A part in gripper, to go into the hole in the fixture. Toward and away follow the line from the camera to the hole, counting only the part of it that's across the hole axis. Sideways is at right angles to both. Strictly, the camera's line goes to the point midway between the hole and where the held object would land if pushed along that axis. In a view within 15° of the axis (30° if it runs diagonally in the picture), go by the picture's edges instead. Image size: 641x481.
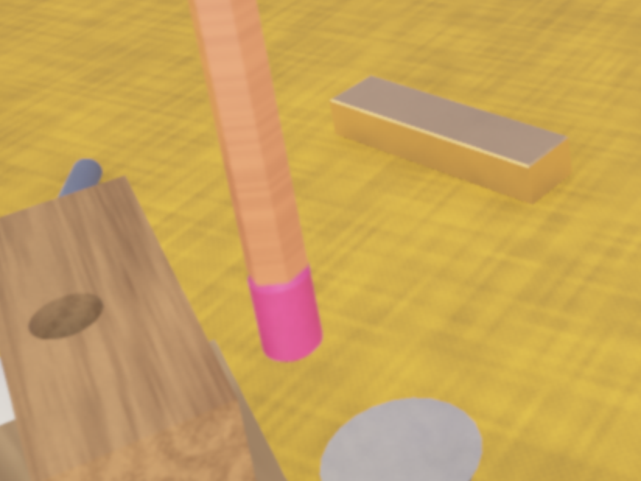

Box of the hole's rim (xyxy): [28, 293, 103, 339]
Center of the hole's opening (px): (66, 315)
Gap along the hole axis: 3 mm
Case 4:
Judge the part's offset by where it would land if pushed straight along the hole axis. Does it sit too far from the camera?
No.
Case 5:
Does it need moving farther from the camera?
Yes.
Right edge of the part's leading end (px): (316, 338)
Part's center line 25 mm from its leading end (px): (264, 203)
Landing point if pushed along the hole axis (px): (297, 361)
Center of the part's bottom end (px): (293, 346)
